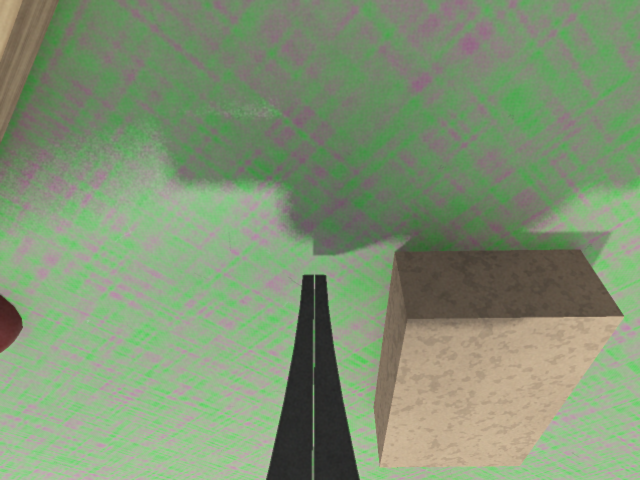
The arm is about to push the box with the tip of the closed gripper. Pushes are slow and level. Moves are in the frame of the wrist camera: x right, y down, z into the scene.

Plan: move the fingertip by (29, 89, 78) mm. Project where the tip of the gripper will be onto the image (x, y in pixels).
(382, 470)

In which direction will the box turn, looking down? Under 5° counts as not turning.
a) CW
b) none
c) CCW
b

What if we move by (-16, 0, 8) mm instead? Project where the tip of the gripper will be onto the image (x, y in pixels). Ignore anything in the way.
(257, 279)

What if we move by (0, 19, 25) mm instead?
(315, 335)

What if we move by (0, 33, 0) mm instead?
(314, 411)
